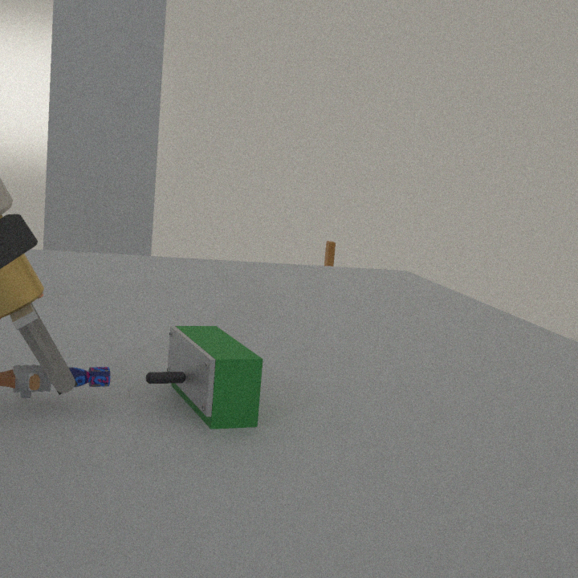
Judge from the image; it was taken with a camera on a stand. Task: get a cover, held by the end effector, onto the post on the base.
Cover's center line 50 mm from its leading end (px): (40, 378)
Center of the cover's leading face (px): (108, 376)
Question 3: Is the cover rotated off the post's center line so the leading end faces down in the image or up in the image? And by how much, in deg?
0 deg
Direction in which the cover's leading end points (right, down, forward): [0.92, 0.02, 0.40]
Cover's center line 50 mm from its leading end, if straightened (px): (40, 378)
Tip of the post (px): (146, 378)
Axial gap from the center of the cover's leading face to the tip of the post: 28.4 mm
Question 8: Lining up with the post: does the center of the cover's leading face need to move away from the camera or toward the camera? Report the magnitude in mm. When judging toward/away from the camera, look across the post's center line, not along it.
Hard to tell from this view: somewhere between 10.0 mm toward and 4.0 mm away. I'd look again from closer, or from another side.
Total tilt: 1 deg
